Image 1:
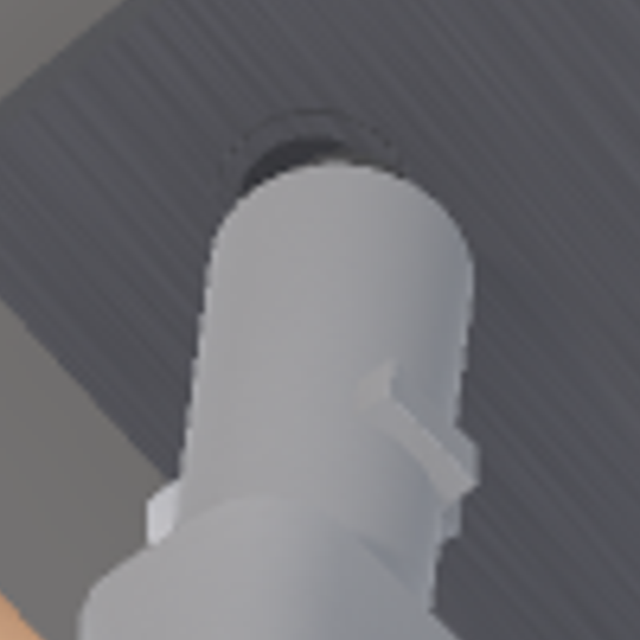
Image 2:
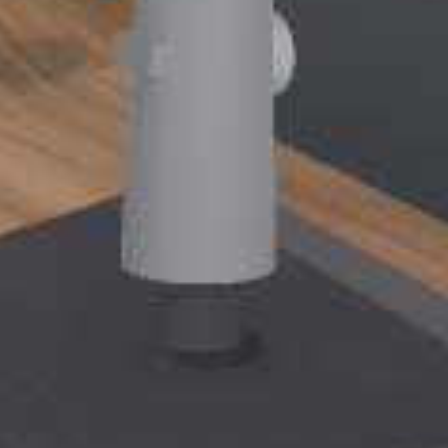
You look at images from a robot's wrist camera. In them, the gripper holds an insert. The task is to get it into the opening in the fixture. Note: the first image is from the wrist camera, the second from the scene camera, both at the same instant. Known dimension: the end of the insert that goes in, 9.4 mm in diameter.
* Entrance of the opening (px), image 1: (313, 209)
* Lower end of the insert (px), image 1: (350, 212)
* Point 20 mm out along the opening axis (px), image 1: (312, 322)
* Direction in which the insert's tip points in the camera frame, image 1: [0.06, -0.50, 0.87]
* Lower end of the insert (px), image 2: (196, 340)
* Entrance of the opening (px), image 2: (219, 347)
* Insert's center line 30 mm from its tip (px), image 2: (203, 59)
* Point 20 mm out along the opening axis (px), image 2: (205, 173)
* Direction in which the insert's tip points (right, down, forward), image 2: [-0.04, 0.98, 0.19]
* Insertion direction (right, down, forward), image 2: [0.04, 0.93, 0.38]
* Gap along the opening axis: 1 mm
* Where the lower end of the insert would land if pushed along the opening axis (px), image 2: (197, 349)
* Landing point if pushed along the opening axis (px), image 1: (350, 207)

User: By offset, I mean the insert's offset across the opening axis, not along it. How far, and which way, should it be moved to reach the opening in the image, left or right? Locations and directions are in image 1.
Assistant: 2 mm left

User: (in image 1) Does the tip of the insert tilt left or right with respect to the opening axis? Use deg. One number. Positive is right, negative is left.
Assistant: 5

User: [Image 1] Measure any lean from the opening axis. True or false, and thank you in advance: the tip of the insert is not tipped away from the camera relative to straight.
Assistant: True

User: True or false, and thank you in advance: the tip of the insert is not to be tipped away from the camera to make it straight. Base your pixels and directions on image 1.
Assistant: False
